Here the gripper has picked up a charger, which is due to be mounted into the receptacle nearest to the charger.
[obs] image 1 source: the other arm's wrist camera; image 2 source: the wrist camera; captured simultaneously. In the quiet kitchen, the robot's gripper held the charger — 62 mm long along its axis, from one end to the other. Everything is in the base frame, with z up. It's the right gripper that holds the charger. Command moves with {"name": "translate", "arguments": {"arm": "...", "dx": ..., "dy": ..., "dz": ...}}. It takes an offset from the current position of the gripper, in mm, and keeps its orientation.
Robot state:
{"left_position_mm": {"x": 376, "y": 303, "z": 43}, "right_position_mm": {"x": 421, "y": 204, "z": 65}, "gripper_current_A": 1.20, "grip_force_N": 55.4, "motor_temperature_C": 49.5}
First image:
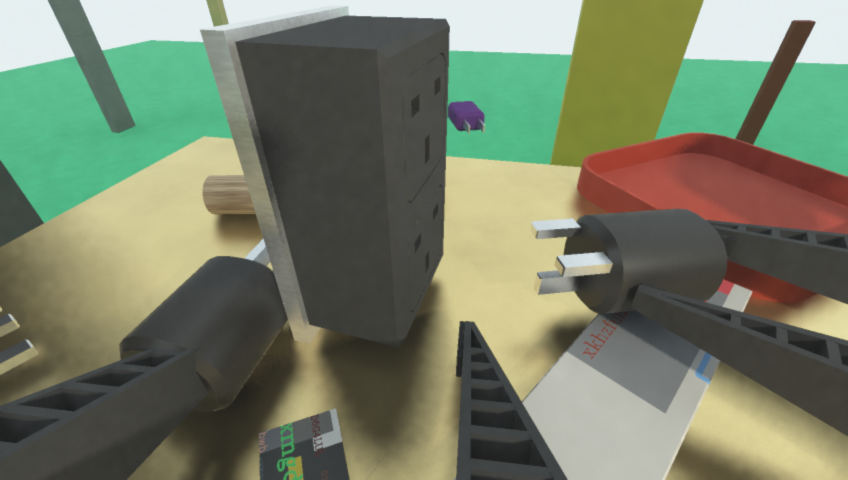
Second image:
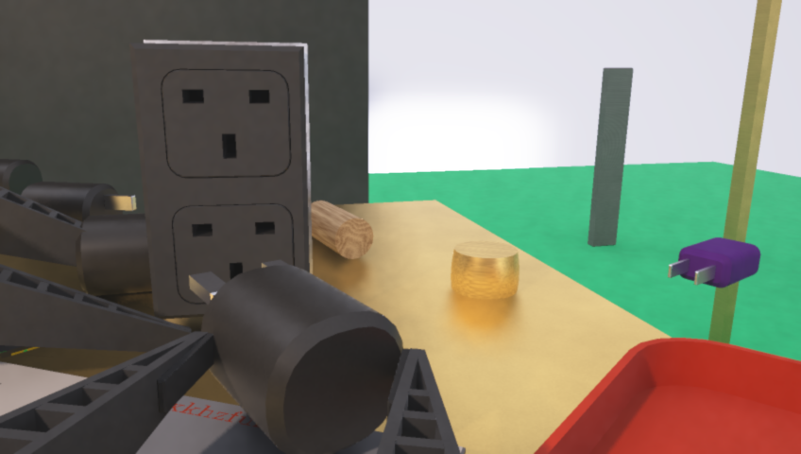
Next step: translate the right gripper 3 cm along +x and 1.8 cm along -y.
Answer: {"name": "translate", "arguments": {"arm": "right", "dx": 30, "dy": -18, "dz": 0}}

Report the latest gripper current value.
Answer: 1.20 A
